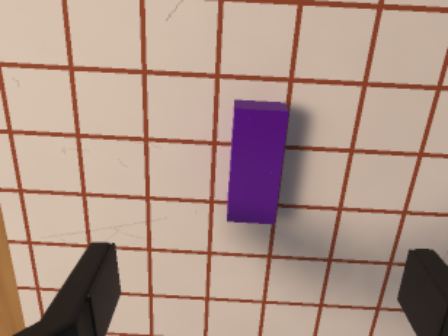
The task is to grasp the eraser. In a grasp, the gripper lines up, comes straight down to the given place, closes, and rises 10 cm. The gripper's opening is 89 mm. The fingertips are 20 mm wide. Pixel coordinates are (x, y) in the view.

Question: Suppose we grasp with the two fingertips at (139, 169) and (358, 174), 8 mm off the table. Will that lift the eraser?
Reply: Yes.
